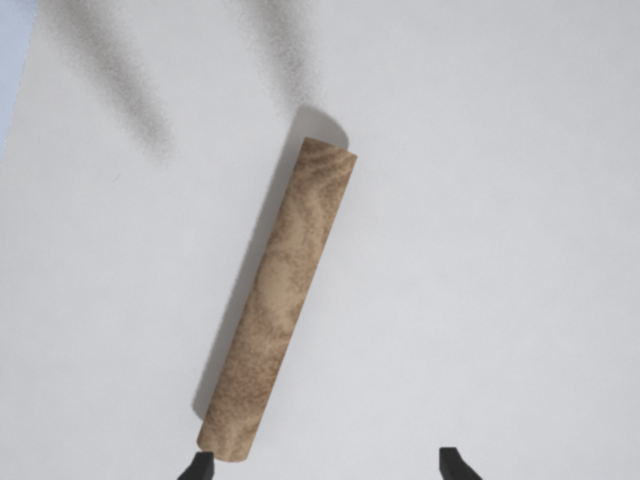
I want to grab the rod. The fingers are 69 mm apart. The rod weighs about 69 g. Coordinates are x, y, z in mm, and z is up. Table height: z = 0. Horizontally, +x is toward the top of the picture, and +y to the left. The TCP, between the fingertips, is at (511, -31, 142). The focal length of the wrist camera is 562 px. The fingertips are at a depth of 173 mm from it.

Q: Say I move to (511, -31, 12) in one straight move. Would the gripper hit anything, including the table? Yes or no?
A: Yes
